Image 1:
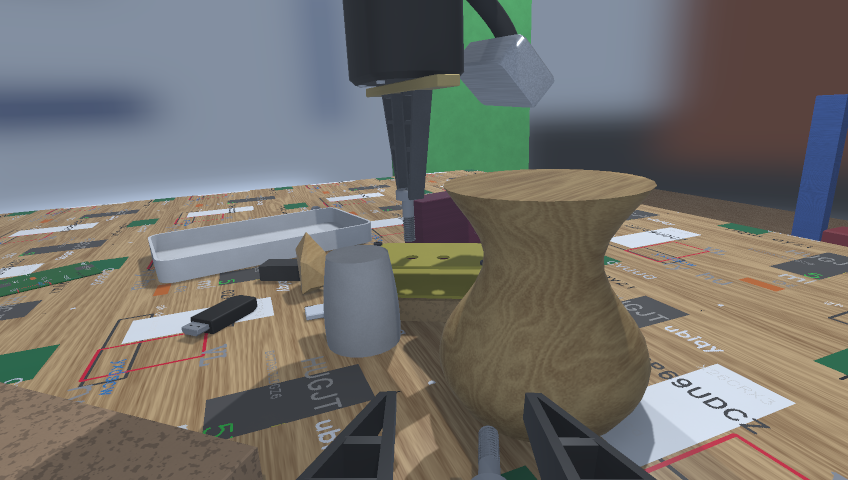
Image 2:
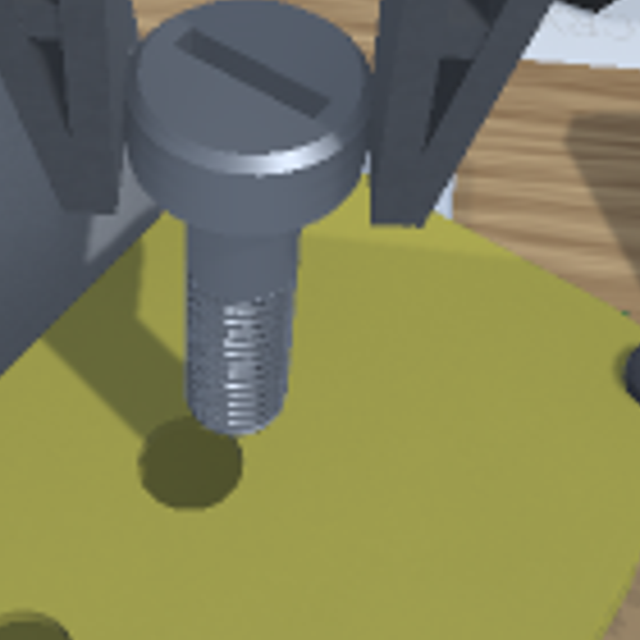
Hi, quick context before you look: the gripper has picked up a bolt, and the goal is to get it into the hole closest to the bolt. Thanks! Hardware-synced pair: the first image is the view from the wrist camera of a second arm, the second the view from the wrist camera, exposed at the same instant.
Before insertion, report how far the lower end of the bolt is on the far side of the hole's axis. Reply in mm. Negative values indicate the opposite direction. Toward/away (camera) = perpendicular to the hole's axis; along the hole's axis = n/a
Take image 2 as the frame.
-0.5
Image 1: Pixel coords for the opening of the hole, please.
(412, 257)
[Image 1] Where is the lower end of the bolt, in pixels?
(409, 240)
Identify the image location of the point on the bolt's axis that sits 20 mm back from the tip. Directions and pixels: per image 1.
(408, 211)
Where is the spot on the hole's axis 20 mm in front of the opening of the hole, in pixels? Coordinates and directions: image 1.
(410, 228)
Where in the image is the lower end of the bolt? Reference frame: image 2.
(235, 394)
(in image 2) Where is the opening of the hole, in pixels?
(190, 462)
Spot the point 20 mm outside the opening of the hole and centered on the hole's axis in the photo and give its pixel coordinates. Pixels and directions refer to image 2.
(191, 319)
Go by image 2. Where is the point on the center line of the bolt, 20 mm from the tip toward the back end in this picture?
(243, 229)
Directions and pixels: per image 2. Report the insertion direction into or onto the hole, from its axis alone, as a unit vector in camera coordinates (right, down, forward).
[-0.06, 0.69, 0.72]
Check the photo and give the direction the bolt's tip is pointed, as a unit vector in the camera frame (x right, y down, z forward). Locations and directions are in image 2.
[-0.06, 0.69, 0.72]
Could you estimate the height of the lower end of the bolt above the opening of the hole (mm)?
11.0
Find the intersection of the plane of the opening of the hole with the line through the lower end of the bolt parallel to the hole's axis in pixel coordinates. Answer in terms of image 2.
(232, 468)
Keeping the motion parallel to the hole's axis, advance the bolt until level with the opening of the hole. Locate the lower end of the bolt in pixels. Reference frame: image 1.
(410, 255)
